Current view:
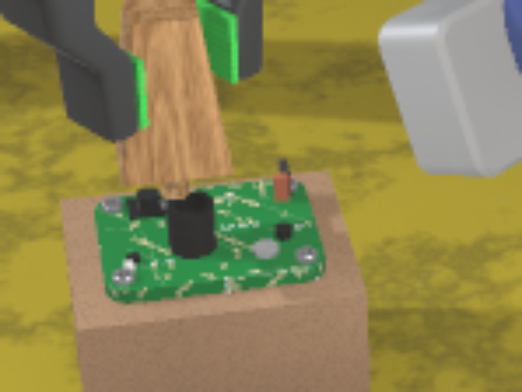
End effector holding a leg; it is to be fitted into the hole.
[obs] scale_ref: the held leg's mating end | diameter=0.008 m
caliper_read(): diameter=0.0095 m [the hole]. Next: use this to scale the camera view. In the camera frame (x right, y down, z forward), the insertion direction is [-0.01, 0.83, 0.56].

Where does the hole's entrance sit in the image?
[189, 203]

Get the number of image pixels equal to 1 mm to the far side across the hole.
1.9

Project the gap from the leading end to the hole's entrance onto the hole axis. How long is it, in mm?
3.9 mm

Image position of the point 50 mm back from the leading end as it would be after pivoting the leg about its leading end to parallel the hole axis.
[163, 37]

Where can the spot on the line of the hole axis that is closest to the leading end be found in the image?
[188, 191]

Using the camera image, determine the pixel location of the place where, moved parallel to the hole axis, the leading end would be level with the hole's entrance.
[176, 204]

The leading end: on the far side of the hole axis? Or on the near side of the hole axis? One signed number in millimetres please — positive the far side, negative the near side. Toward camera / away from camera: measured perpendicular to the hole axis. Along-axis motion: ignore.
-0.4
